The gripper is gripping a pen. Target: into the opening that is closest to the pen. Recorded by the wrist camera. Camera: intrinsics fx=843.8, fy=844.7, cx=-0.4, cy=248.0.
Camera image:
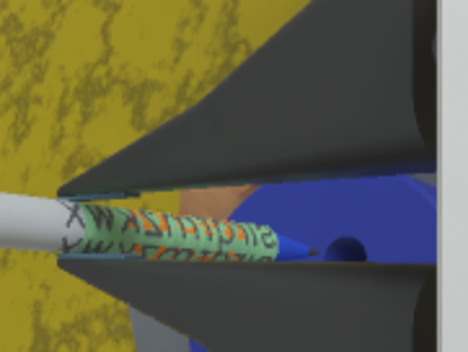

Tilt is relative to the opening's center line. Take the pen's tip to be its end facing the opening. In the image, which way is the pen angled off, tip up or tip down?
Tip up
